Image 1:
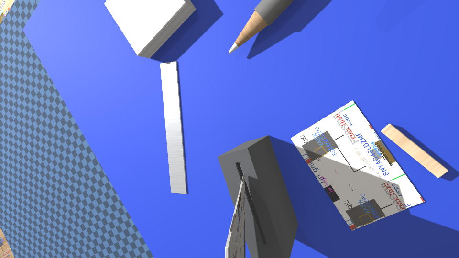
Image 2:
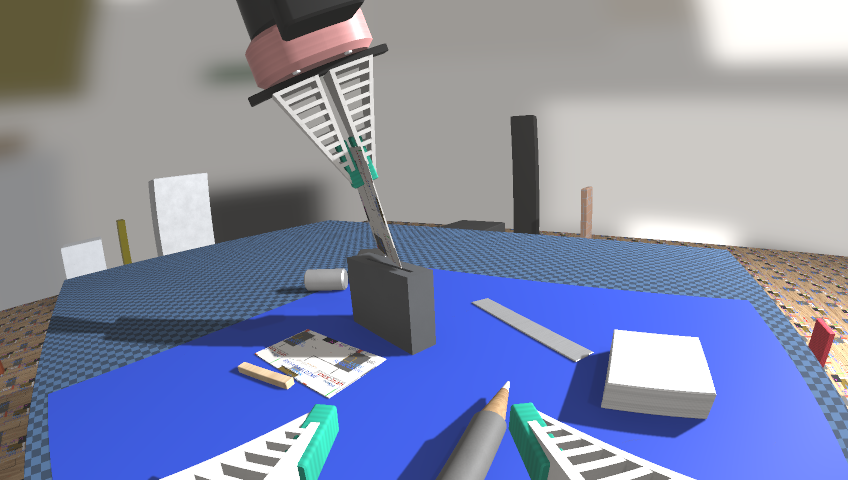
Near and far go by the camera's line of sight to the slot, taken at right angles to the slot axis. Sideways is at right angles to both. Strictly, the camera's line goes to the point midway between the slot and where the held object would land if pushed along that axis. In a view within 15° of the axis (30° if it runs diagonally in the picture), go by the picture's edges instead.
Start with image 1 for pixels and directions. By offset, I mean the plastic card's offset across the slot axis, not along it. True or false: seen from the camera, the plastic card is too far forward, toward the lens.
False
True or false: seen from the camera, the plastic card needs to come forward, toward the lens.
True
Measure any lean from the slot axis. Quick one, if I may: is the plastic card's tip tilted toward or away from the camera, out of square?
Away
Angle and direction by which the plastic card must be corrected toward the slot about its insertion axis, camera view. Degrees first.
18.1° counterclockwise
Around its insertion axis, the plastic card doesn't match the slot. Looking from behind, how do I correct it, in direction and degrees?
Counter-clockwise by 18.1°
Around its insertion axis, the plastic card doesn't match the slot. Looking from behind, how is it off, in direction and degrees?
Clockwise by 18.1°
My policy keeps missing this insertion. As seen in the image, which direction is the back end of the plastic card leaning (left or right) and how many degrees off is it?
Right, 10.9 degrees
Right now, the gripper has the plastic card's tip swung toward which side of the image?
Left
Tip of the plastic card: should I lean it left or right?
Right.
